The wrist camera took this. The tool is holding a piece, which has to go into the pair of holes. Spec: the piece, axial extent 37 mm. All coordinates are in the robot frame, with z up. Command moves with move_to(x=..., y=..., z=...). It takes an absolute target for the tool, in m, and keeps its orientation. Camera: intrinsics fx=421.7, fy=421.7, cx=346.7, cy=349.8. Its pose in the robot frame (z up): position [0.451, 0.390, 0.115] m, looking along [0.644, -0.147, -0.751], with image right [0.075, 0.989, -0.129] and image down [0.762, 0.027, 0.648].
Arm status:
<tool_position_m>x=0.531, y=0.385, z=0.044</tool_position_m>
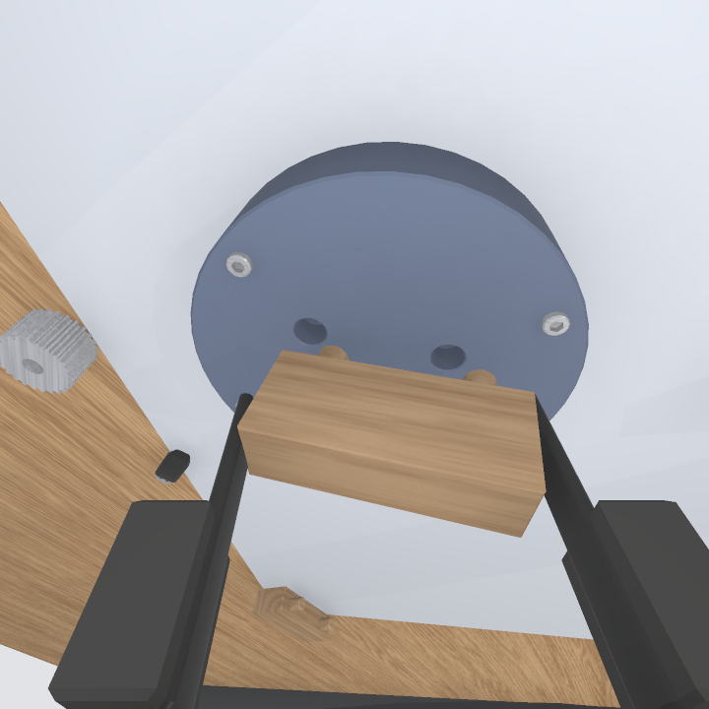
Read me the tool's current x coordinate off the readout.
0.531 m
